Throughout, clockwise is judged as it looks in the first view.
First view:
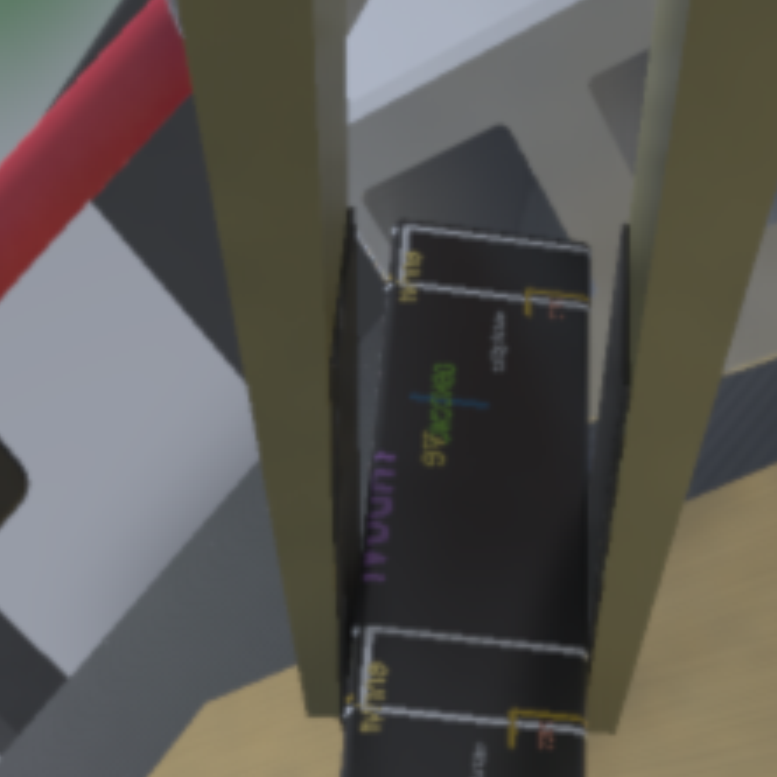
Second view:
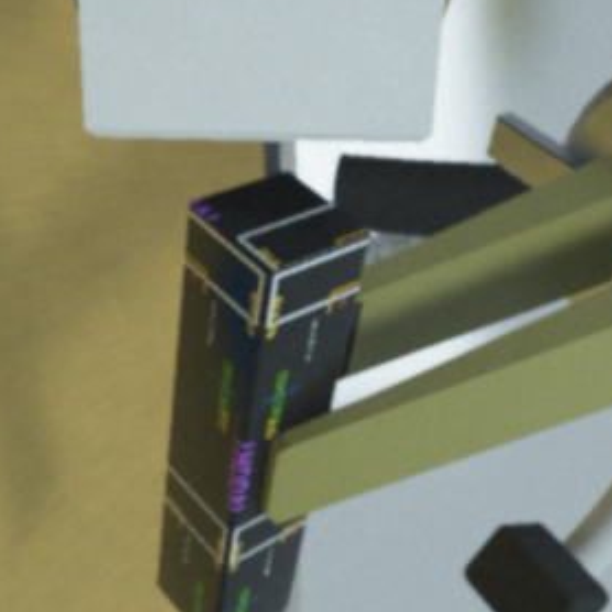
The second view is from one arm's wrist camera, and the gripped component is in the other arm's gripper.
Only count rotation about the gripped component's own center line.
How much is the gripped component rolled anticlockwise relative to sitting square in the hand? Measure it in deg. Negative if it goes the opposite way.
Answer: -4
